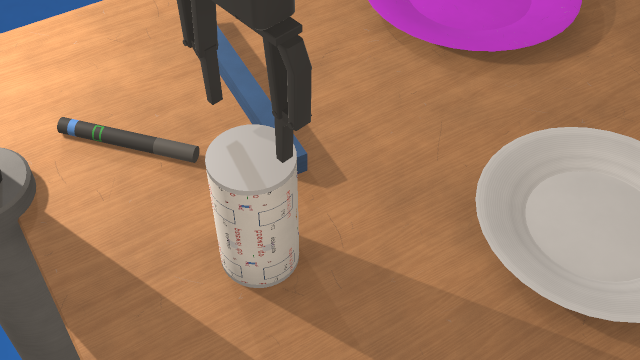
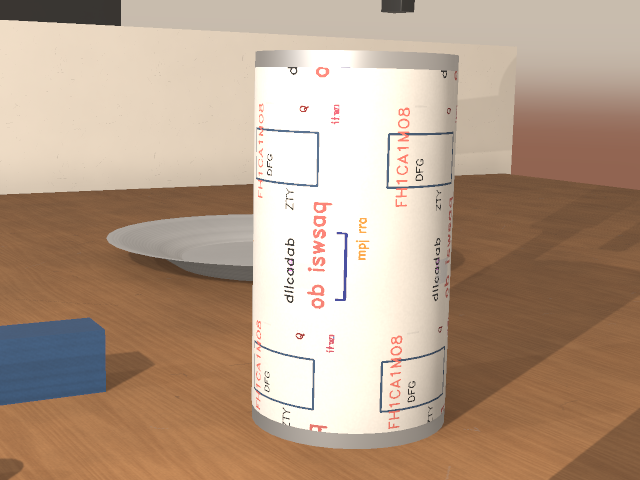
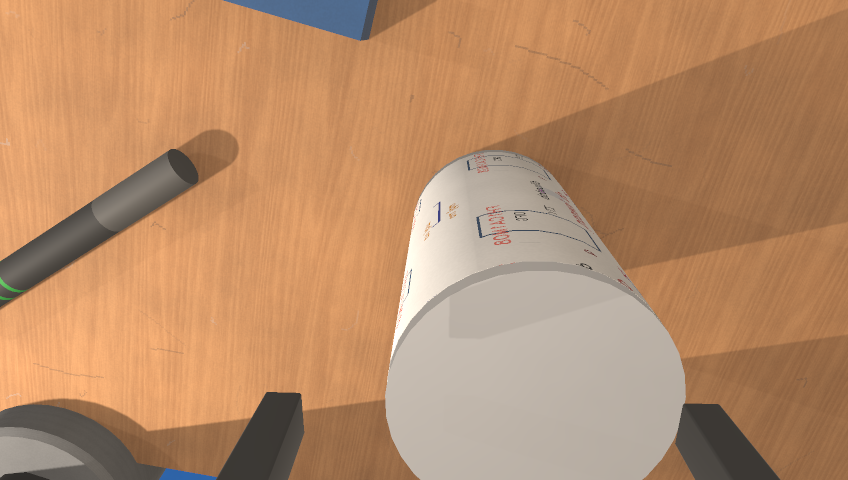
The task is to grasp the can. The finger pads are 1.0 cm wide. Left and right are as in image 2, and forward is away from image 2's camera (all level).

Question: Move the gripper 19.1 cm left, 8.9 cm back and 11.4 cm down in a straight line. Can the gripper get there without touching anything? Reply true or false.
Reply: false
